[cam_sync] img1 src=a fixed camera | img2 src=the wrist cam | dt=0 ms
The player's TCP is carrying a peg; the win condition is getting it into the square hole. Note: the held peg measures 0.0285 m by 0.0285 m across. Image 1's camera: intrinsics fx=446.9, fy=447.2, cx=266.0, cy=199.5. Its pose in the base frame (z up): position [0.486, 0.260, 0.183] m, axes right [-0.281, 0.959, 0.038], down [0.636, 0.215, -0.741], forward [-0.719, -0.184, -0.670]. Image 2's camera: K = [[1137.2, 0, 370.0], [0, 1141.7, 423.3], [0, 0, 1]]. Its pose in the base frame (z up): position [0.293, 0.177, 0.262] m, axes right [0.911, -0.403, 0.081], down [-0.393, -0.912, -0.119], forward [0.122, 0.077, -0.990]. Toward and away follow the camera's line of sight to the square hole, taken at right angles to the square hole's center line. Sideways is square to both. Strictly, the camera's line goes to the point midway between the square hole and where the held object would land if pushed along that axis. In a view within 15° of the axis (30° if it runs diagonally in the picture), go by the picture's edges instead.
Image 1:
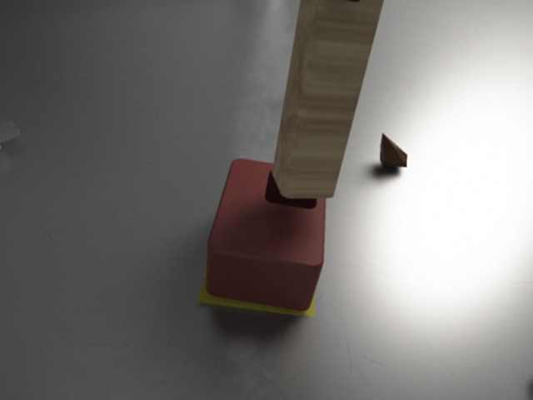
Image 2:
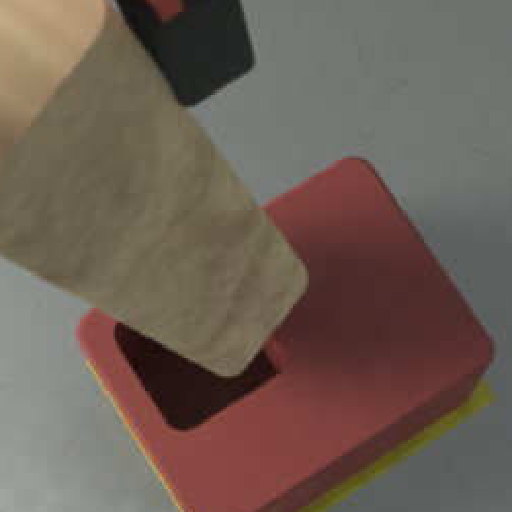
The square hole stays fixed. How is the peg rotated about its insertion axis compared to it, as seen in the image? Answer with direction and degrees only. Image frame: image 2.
counterclockwise 18 degrees
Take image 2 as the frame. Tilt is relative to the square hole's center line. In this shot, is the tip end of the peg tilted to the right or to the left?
It's tilted to the right.
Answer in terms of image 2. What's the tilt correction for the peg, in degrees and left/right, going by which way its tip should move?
10° left
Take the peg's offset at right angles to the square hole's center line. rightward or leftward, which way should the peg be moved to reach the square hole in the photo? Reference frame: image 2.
leftward
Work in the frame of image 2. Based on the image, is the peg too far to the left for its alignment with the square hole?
No
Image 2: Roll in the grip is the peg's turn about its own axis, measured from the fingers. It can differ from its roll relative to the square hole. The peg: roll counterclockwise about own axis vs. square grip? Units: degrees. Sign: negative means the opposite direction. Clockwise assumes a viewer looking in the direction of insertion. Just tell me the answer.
18
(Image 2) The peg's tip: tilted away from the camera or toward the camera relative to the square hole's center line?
away
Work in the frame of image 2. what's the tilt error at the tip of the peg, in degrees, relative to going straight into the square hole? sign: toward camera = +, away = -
-2°
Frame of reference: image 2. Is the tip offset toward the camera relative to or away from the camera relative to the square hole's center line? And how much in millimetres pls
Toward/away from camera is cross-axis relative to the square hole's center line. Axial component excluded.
away, 6 mm
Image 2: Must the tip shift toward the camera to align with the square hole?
yes
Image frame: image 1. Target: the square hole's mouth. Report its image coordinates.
(292, 188)
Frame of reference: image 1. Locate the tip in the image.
(302, 183)
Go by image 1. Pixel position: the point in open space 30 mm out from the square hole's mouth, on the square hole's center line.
(300, 145)
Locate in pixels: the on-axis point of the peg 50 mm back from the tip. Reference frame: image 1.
(321, 93)
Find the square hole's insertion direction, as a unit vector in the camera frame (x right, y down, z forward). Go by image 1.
[-0.11, 0.73, 0.67]
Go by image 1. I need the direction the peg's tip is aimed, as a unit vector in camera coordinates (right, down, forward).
[-0.14, 0.83, 0.53]
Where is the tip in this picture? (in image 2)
(220, 288)
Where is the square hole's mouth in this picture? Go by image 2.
(198, 346)
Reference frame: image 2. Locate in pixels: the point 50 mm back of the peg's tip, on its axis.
(147, 225)
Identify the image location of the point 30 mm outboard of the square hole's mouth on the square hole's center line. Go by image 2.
(181, 307)
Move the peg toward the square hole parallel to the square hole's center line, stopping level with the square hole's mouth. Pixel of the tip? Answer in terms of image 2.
(226, 306)
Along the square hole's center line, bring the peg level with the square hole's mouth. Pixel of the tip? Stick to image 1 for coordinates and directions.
(298, 201)
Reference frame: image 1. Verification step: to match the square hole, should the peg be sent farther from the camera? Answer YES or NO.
YES
